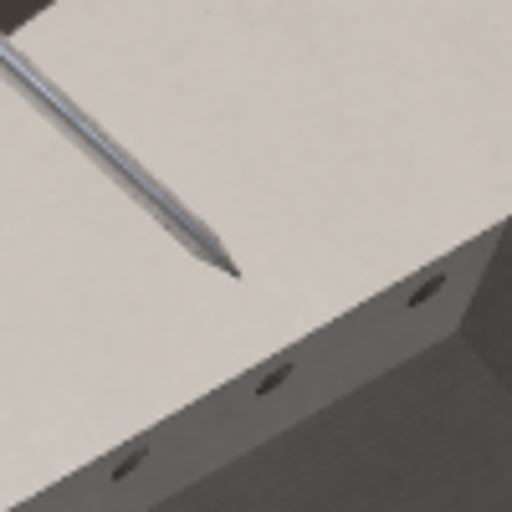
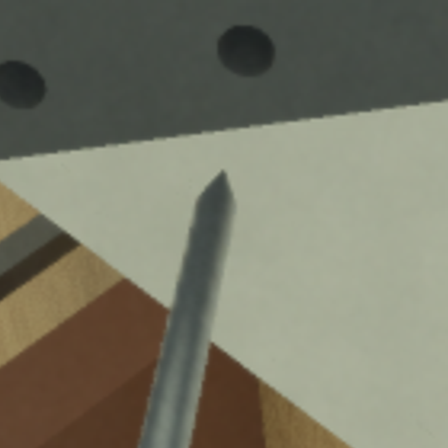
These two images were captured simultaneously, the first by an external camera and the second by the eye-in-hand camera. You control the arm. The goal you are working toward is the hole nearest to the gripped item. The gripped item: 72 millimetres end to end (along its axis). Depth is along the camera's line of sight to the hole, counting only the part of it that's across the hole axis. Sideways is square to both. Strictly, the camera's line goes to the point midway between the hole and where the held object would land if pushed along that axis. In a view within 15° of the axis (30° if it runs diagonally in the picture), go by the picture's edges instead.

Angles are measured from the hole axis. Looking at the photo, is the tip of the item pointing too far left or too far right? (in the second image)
It's pointing too far left.

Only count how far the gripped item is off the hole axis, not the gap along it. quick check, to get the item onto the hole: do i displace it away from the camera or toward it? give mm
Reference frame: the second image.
toward the camera, 5.9 mm

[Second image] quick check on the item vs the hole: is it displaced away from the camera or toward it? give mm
away from the camera, 5.9 mm

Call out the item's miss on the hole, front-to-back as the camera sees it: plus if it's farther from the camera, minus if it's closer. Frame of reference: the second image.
+5.9 mm

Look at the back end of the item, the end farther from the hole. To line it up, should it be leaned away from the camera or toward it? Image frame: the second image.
Away

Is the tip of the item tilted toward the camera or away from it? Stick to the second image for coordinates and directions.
away

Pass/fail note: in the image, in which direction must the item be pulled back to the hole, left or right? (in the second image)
Left

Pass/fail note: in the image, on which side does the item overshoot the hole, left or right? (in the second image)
Right
